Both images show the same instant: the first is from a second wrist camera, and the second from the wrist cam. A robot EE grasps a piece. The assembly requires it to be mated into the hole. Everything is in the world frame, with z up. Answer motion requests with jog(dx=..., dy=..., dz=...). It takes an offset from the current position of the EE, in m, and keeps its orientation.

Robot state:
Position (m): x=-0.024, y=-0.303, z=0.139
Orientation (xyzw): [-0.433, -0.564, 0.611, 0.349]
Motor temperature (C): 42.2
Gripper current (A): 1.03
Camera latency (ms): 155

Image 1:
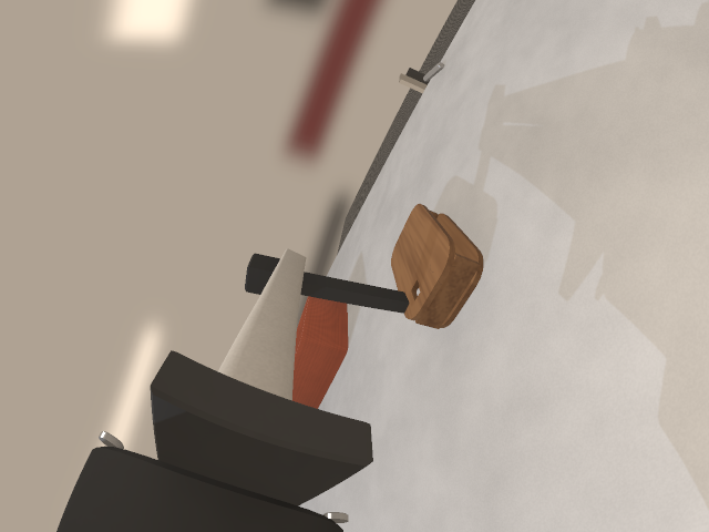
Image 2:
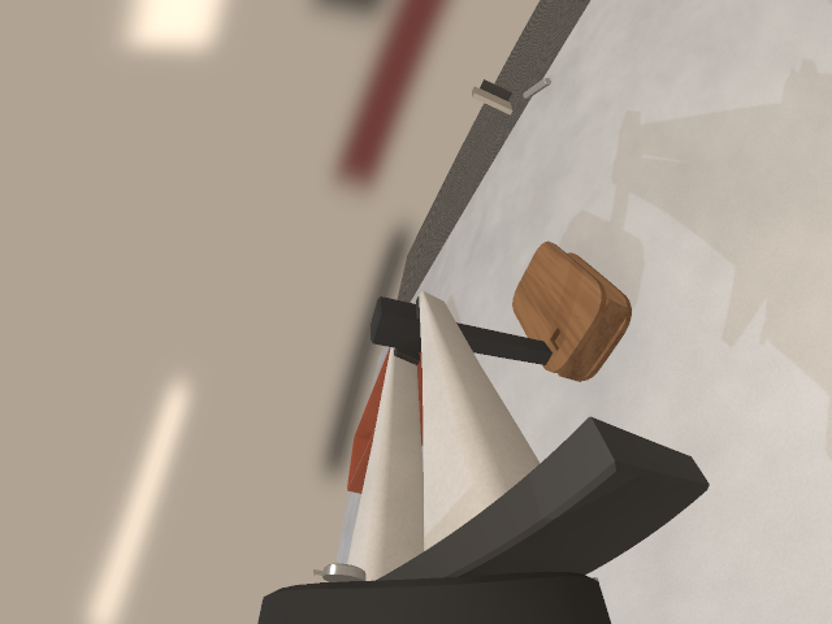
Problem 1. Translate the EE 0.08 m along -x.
jog(dx=-0.080, dy=0.000, dz=0.000)
